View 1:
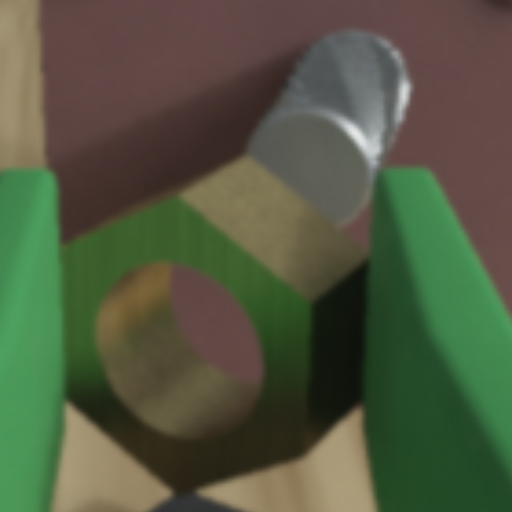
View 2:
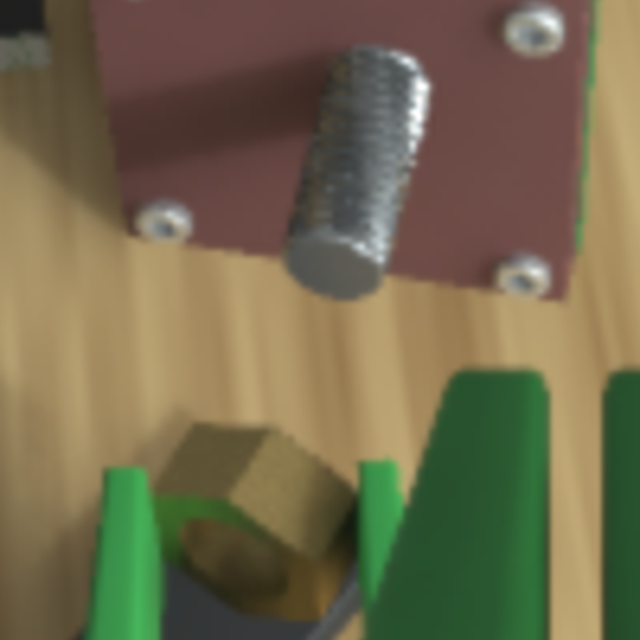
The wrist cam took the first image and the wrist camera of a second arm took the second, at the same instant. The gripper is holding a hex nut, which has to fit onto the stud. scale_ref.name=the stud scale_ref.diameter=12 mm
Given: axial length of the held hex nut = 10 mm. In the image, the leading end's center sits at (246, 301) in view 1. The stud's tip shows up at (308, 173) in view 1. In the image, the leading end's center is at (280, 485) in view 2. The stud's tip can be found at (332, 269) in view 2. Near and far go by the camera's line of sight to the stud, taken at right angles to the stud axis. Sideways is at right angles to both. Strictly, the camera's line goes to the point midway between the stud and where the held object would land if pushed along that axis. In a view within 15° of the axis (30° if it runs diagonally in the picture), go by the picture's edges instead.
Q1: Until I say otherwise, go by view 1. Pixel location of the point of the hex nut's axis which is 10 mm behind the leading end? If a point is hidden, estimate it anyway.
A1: (179, 351)
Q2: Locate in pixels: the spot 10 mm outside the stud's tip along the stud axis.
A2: (288, 213)
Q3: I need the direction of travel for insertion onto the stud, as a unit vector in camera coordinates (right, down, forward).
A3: [0.21, -0.41, 0.89]
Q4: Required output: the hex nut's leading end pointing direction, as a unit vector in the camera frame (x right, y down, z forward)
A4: [0.47, -0.35, 0.81]
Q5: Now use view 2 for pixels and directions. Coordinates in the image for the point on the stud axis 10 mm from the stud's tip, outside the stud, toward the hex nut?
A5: (314, 343)
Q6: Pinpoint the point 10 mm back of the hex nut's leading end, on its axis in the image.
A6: (235, 557)
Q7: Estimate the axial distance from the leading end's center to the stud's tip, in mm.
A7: 28.6
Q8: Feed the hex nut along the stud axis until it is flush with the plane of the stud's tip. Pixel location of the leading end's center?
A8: (333, 269)
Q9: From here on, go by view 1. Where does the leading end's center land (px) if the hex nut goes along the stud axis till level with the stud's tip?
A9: (310, 171)
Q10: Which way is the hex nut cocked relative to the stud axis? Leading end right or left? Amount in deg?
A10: 15° right
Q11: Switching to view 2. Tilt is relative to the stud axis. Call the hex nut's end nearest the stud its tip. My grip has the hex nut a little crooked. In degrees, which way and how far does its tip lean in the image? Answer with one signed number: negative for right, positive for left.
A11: -15°
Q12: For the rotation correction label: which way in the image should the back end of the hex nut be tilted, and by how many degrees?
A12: Right, 15°
